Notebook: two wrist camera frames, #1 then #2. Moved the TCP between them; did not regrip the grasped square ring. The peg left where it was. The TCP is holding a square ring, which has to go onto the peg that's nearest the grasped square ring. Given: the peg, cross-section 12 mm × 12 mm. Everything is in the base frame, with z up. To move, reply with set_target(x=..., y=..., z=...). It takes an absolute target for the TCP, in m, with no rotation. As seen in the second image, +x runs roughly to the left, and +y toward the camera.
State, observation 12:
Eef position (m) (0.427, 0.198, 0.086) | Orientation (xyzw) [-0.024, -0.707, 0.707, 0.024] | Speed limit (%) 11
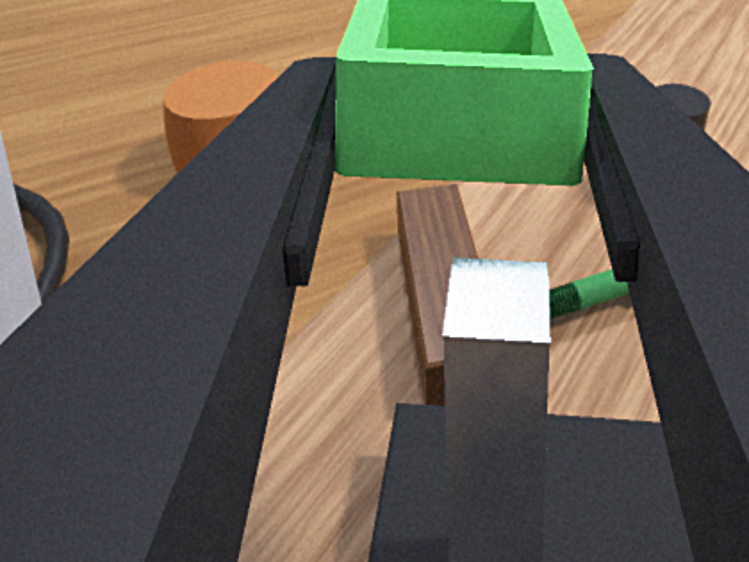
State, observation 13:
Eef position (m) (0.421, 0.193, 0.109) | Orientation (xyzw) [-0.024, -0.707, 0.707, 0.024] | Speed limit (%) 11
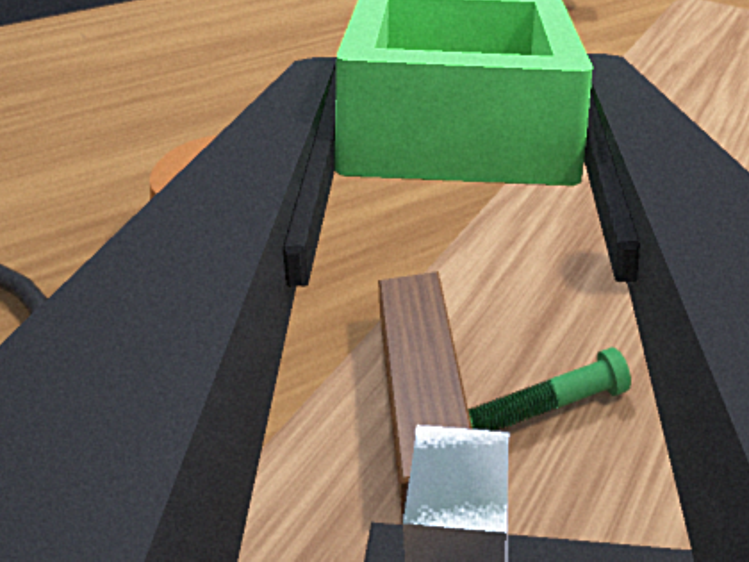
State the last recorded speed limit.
11%

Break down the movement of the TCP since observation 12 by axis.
(-0.006, -0.005, 0.023)

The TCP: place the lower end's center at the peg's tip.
set_target(x=0.423, y=0.211, z=0.071)
